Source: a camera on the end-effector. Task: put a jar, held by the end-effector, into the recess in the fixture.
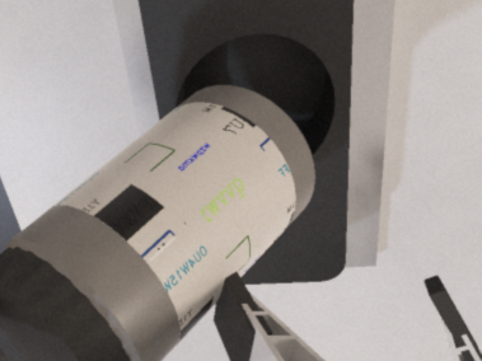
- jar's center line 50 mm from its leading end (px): (153, 238)
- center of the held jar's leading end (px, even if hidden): (241, 157)
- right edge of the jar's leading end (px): (311, 181)
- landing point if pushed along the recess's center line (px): (243, 132)
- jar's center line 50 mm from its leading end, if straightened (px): (236, 228)
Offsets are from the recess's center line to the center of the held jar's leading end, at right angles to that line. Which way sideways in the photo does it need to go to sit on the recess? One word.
right
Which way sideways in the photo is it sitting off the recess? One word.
left
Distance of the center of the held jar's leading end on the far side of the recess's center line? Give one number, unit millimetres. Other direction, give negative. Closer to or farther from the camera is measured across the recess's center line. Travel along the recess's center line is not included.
6.7
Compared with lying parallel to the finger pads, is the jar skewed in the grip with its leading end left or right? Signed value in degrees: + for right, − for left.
44
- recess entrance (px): (250, 115)
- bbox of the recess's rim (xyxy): [174, 34, 334, 184]
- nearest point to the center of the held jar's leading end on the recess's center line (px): (249, 139)
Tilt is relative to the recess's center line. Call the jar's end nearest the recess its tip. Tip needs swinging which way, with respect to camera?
Away from the camera.
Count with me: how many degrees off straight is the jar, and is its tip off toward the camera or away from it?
13 degrees, toward the camera.
